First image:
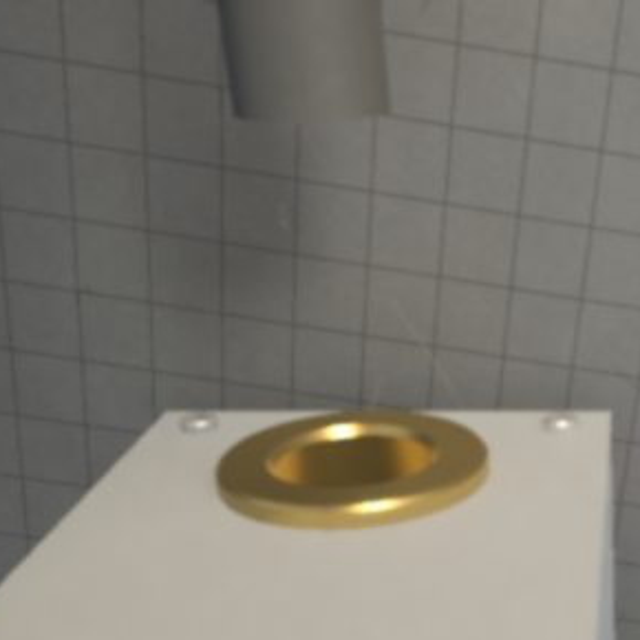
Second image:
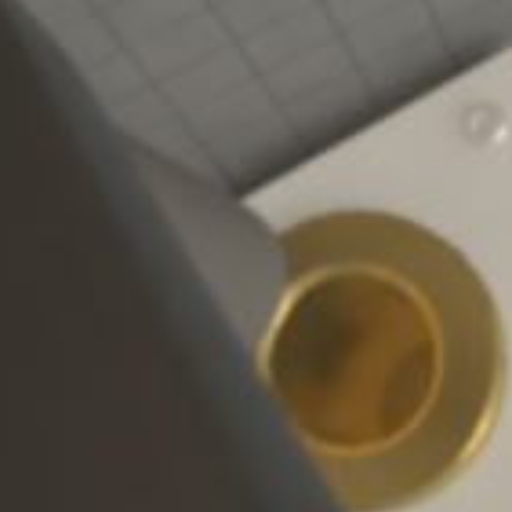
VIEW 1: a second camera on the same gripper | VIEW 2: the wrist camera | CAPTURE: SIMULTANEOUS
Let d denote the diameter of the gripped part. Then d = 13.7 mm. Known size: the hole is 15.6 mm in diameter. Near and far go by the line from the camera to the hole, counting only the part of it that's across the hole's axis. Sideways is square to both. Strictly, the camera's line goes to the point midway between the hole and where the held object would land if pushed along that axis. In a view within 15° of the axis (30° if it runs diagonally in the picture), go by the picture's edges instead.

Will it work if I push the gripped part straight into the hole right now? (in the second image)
Yes. It's lined up and straight, so guide it straight in.
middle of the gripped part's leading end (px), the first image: (312, 111)
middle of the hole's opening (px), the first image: (353, 454)
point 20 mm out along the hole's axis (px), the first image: (329, 254)
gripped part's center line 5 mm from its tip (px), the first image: (305, 50)
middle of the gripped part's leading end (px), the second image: (203, 282)
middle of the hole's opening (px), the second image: (347, 357)
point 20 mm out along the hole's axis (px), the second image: (263, 313)
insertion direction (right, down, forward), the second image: [0.53, 0.32, 0.79]
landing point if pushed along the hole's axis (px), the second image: (348, 357)
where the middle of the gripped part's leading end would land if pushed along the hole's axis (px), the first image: (353, 454)

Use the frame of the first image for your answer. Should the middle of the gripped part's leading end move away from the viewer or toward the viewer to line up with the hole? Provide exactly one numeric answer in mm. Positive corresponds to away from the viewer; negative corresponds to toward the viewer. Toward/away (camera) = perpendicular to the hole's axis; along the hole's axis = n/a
0.1
